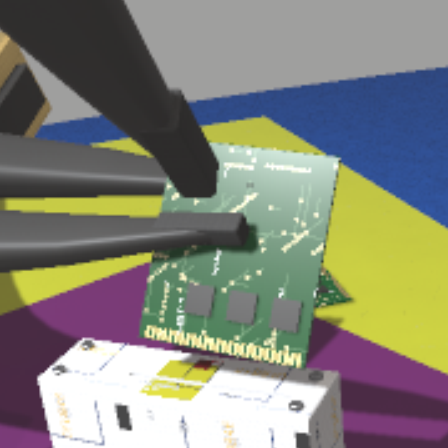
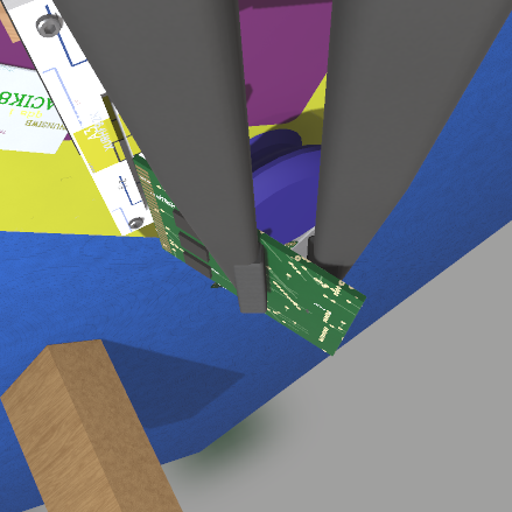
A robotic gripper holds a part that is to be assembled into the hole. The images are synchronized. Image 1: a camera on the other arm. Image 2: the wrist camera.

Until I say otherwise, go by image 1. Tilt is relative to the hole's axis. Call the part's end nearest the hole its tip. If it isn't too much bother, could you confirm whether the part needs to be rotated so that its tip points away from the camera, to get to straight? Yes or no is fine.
Yes
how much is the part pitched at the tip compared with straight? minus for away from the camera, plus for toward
+25°
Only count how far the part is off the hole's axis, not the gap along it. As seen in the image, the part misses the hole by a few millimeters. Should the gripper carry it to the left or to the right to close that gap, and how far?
To the left, 4.6 mm
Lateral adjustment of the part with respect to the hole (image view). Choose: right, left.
Left
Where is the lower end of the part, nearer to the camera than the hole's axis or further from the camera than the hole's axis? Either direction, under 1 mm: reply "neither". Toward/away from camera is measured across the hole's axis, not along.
Nearer
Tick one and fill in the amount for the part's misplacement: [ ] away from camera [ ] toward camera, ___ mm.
Toward camera, 3.4 mm
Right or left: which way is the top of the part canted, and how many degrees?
Right, 16 degrees
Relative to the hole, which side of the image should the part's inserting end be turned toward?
Right
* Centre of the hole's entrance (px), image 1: (207, 385)
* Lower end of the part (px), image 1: (219, 352)
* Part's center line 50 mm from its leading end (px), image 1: (247, 187)
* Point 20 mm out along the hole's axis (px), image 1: (200, 326)
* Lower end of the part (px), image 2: (150, 207)
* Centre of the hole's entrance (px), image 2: (130, 159)
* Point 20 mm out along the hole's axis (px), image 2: (162, 219)
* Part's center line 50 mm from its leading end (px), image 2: (307, 306)
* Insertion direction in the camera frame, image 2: [-0.48, -0.84, 0.26]
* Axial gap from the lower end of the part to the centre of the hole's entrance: 12.3 mm
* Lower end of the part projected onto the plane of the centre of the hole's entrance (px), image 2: (131, 172)
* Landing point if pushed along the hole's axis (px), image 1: (223, 388)
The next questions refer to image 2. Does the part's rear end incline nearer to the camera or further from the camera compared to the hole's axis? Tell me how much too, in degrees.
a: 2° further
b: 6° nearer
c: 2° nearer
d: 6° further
d
